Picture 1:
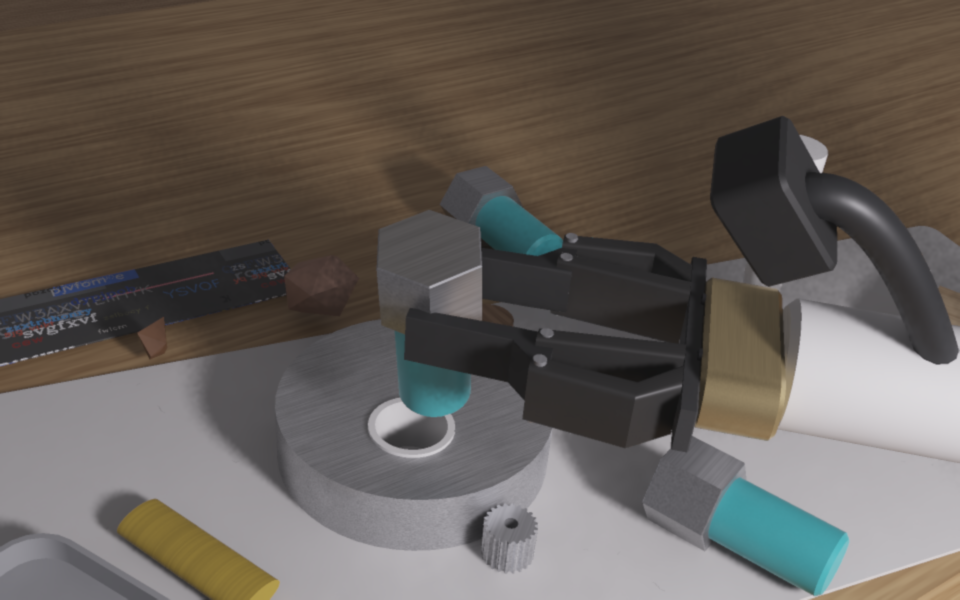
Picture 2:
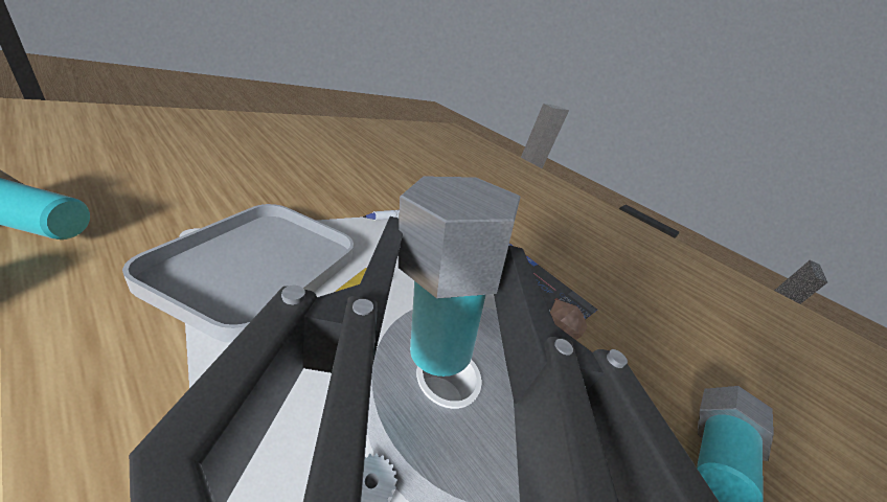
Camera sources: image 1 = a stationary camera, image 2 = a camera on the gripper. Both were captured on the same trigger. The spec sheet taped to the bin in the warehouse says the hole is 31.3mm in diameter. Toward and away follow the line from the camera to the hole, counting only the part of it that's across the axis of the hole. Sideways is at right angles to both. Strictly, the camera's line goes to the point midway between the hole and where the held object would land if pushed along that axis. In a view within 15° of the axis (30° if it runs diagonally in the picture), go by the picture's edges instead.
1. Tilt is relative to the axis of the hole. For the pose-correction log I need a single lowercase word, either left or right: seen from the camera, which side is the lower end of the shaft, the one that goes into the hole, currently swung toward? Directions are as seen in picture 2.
right
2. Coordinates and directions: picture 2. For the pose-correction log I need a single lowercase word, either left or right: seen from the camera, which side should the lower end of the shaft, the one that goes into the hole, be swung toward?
left
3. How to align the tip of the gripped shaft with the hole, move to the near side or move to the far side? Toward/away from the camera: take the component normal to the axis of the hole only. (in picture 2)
far side
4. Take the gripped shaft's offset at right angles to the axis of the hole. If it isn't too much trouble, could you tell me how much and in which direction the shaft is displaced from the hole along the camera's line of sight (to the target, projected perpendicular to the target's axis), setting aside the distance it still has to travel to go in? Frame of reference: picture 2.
15.7 mm toward the camera
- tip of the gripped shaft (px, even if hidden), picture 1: [435, 392]
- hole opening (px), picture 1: [411, 424]
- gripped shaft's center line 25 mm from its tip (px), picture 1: [433, 349]
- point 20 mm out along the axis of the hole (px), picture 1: [413, 389]
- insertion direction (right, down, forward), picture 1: [-0.07, 0.82, 0.57]
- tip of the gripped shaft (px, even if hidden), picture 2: [441, 352]
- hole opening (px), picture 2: [449, 374]
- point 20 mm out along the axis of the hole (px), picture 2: [460, 352]
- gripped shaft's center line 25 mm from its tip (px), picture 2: [446, 312]
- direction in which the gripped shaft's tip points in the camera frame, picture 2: [-0.10, 0.83, 0.55]
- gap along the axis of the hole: 31.8 mm
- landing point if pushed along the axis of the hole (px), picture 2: [425, 390]
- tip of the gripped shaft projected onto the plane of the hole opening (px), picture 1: [431, 450]
